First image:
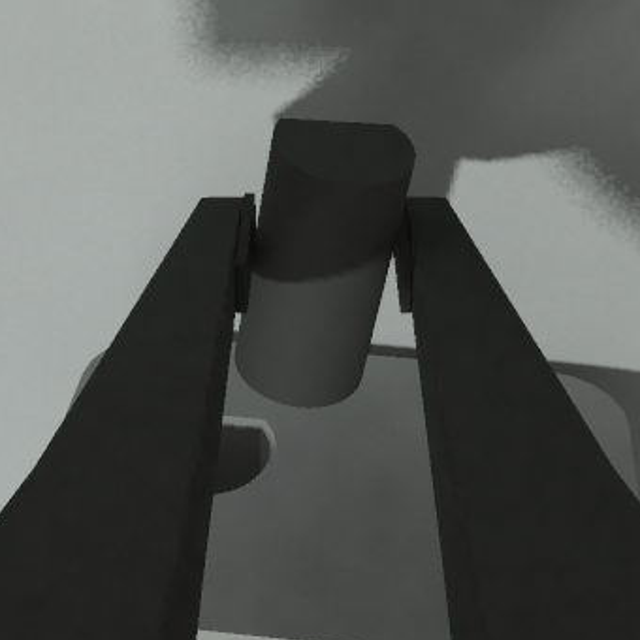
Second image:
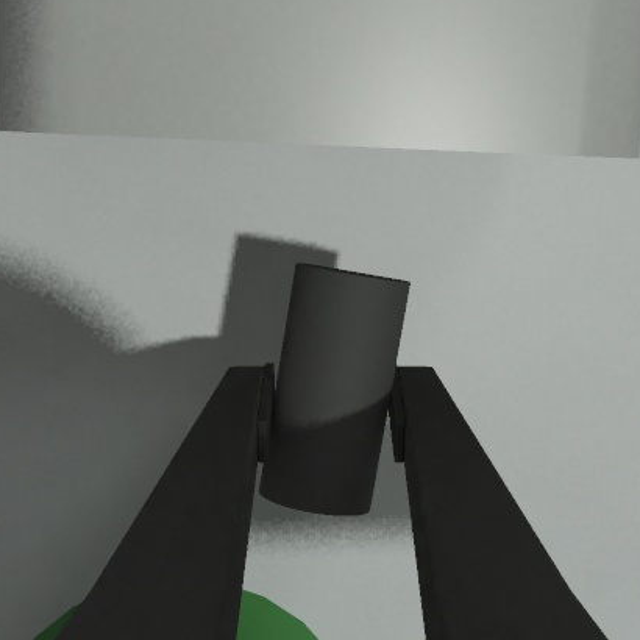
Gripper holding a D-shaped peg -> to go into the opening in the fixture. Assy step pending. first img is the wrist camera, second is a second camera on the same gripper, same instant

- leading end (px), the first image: (298, 363)
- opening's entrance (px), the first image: (201, 444)
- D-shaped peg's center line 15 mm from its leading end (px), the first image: (321, 256)
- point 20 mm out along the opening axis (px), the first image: (200, 306)
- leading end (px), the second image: (353, 272)
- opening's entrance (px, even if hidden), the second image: (448, 148)
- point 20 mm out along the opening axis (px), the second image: (438, 308)
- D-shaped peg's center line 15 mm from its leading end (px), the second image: (333, 391)
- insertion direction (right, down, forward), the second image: [0.04, -0.97, -0.22]
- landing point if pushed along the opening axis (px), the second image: (359, 144)
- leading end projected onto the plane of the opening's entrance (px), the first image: (294, 469)
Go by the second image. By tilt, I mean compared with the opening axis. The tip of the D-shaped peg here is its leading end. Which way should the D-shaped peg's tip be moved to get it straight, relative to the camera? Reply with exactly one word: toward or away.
toward
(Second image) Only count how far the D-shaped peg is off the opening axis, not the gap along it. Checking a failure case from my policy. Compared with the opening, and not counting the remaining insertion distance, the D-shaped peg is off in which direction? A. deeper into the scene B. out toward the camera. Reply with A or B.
B
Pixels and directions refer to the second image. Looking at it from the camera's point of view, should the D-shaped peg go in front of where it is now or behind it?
behind
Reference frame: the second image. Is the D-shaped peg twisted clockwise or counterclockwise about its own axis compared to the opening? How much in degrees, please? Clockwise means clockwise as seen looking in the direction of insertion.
15.3 degrees counterclockwise
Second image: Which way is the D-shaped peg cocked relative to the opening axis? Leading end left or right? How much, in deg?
6.8 degrees right
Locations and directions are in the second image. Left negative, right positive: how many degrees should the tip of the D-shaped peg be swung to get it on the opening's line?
-6.8°
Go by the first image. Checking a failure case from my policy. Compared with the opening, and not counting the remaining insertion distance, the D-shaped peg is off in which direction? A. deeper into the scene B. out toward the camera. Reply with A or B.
B
